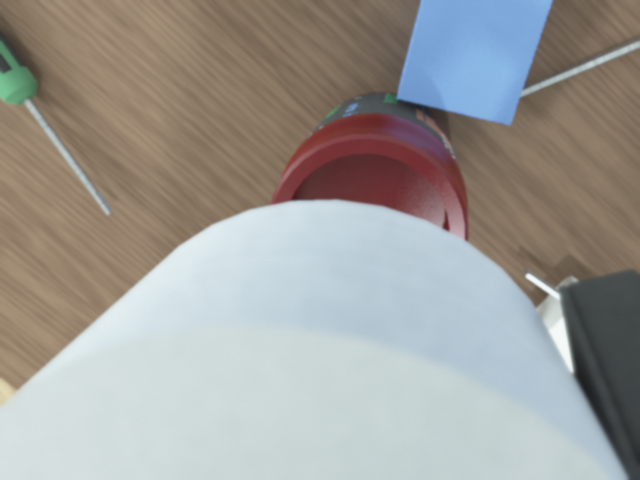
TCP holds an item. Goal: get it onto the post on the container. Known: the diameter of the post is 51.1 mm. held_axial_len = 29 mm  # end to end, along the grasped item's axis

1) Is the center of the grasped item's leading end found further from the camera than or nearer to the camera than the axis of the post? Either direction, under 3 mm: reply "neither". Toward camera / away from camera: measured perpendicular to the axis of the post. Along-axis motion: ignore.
Nearer
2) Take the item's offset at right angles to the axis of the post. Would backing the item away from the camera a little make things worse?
No
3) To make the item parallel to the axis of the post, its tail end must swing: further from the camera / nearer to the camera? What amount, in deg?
2.1 degrees further
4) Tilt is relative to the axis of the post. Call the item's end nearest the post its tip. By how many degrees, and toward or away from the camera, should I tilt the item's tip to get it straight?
2.1 degrees, toward the camera.
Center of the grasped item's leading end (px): [329, 419]
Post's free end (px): [365, 235]
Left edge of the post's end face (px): [271, 216]
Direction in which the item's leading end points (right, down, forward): [0.14, -0.31, 0.94]
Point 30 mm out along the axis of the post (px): [354, 285]
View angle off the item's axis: 36.5 degrees
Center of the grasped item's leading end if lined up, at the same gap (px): [321, 449]
